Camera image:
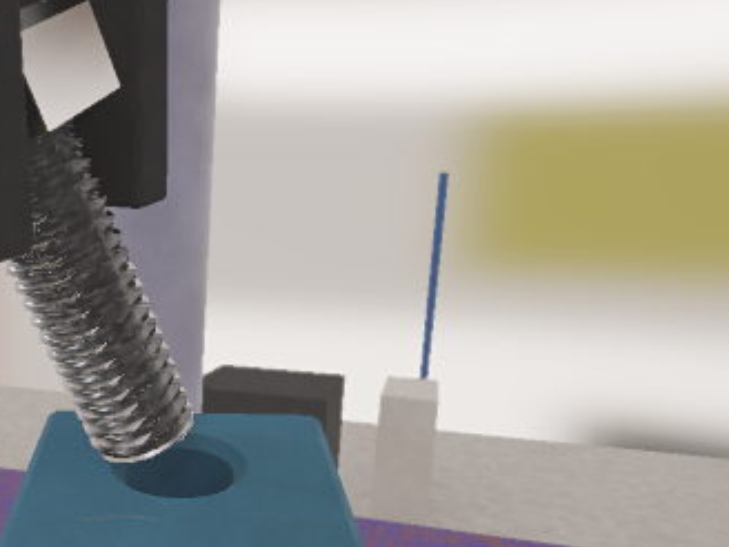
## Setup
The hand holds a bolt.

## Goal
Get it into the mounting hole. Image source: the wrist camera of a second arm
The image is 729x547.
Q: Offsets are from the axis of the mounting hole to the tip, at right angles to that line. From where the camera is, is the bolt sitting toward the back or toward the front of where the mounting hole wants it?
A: back
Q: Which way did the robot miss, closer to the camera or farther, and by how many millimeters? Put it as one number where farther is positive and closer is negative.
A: +3 mm
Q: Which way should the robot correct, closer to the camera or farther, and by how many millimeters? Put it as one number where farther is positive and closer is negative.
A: -3 mm
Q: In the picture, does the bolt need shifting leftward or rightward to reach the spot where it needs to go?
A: It needs shifting rightward.
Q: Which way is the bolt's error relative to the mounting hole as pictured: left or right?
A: Left
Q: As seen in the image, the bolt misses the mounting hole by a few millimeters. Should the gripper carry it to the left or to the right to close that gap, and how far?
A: To the right, 4 mm
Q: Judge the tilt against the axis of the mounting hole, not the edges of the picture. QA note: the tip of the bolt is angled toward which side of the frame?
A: Right
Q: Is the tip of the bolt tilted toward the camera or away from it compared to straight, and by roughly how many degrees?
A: Away from the camera, 8°
